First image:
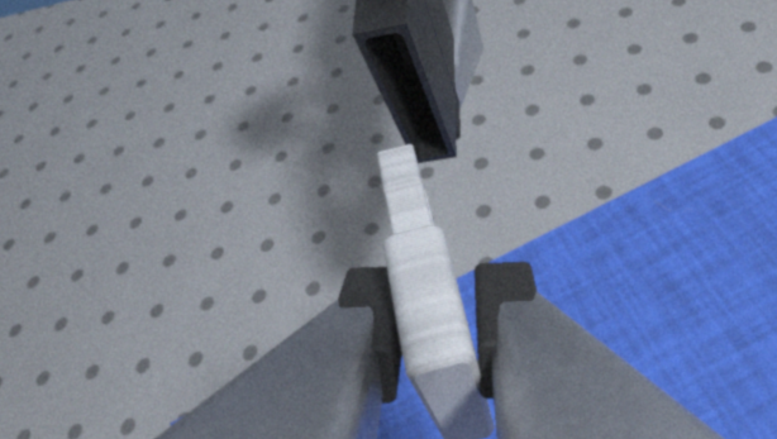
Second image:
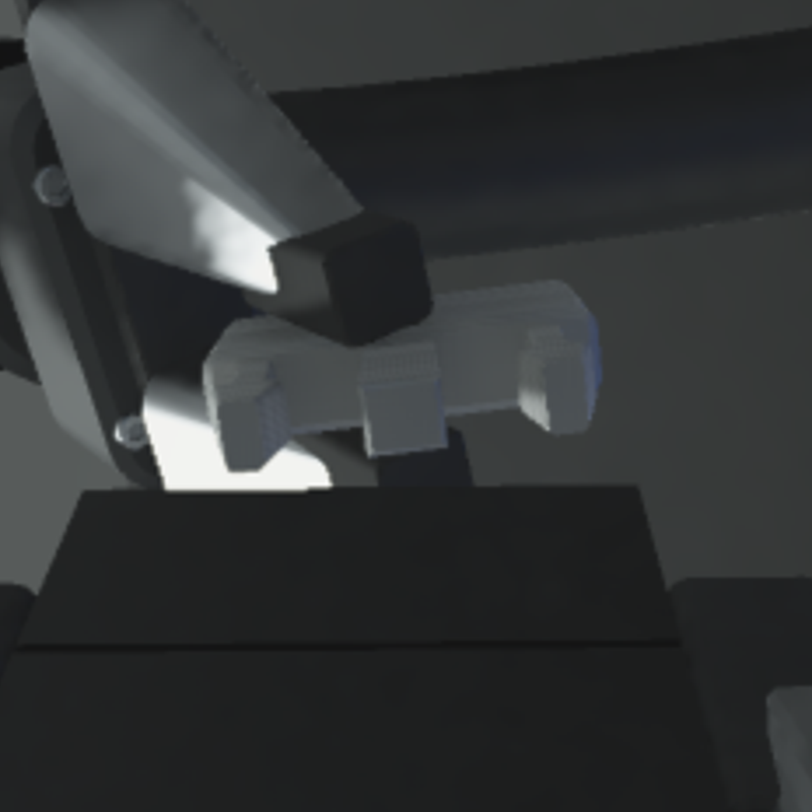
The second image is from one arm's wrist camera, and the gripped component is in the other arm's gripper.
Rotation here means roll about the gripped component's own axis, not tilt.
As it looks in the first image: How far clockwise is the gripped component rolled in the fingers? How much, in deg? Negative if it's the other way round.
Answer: -6
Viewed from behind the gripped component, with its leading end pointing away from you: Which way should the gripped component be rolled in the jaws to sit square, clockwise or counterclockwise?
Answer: Clockwise
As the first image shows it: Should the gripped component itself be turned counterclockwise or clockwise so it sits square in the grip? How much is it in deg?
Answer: 6° clockwise
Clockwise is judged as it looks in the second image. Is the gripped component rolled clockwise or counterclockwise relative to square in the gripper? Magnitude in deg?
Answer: 6° clockwise
